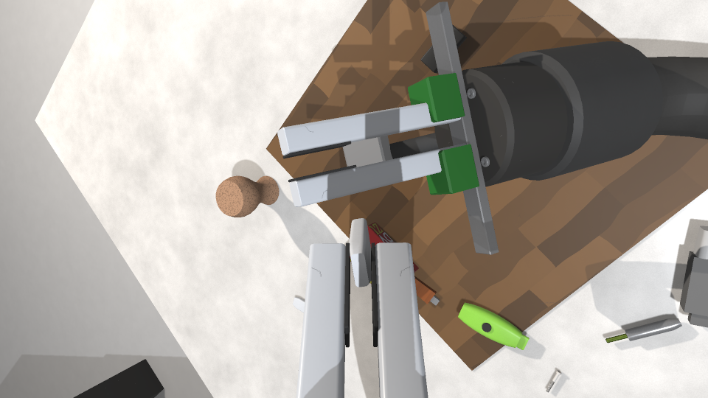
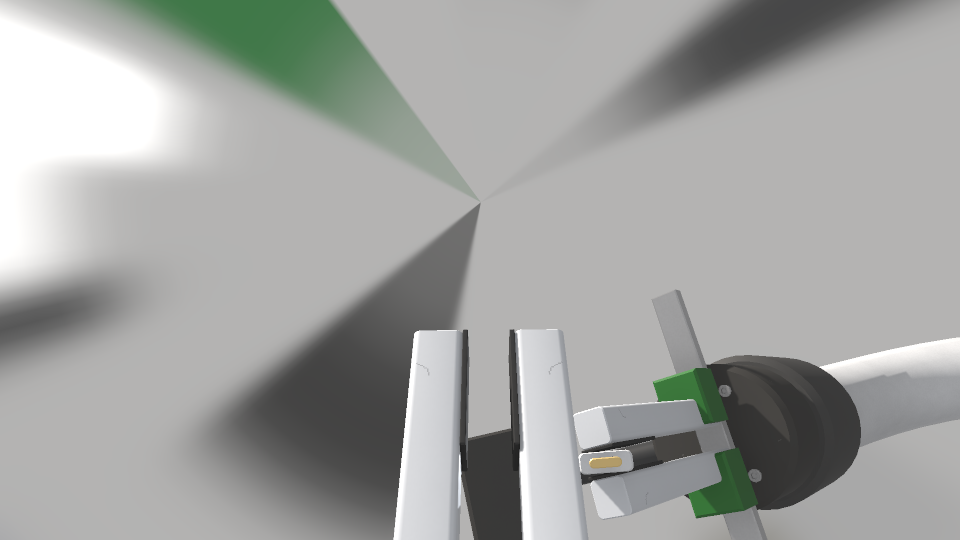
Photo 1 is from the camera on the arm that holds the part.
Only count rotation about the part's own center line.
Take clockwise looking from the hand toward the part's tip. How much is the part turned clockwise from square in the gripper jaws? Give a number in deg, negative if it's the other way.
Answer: -8
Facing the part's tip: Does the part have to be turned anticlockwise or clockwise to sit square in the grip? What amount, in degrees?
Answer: Anticlockwise, 8 deg
